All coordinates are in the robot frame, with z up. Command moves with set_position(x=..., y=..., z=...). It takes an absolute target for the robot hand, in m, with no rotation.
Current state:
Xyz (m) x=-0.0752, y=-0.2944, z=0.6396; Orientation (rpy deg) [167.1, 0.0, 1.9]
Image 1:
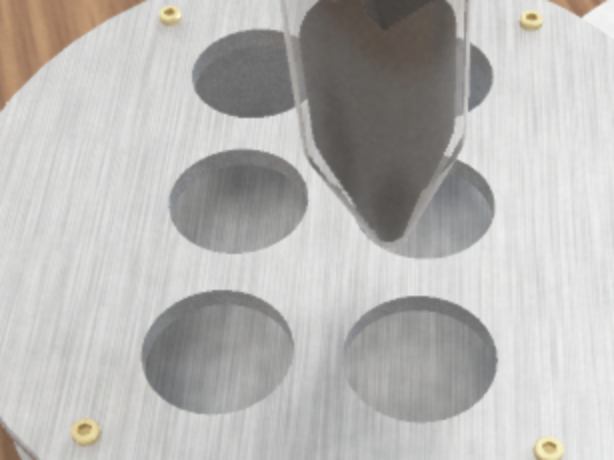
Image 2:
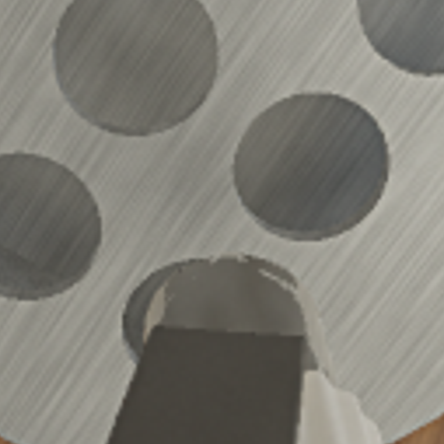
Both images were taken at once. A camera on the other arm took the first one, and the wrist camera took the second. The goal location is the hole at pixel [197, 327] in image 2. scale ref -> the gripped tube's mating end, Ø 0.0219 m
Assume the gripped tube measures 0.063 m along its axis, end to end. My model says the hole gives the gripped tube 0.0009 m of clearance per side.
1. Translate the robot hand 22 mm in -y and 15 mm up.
set_position(x=-0.0752, y=-0.3164, z=0.6546)

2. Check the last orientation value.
[167.1, 0.0, 1.9]
